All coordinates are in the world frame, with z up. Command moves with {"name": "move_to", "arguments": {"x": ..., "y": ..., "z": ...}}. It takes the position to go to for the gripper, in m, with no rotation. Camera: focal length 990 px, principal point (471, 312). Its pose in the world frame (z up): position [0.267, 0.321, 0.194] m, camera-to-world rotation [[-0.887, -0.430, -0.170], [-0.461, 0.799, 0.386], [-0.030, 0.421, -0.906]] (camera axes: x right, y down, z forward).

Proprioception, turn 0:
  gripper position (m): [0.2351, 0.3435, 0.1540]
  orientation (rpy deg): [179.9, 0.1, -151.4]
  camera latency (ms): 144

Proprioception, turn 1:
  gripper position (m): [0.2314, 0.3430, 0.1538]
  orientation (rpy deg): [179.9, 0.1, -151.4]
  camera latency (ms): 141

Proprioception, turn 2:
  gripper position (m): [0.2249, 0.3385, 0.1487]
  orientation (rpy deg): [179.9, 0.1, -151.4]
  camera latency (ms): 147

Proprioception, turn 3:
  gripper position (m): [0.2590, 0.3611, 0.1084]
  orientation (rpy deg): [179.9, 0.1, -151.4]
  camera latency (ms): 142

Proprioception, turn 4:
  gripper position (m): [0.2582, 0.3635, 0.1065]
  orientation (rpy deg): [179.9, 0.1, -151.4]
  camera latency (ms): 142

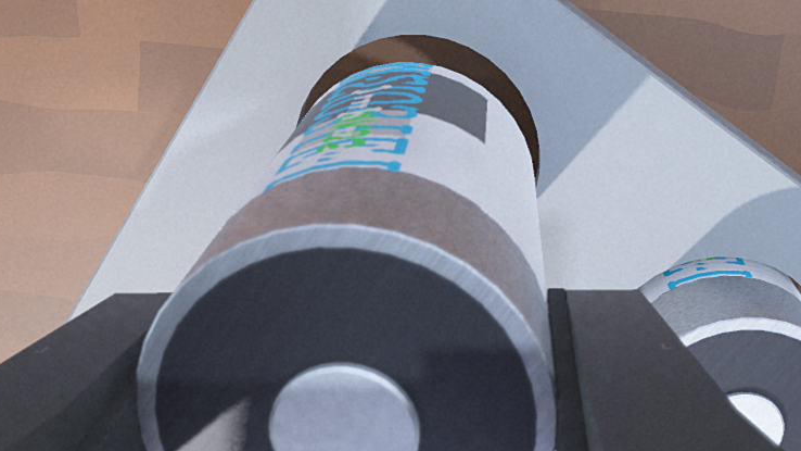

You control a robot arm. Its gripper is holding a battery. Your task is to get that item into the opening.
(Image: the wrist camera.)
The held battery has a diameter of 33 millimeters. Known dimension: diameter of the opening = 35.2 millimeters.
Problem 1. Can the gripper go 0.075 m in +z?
{"name": "move_to", "arguments": {"x": 0.2582, "y": 0.3635, "z": 0.1815}}
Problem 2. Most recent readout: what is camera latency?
142 ms
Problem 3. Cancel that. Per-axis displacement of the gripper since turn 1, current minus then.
[0.0268, 0.0205, -0.0473]
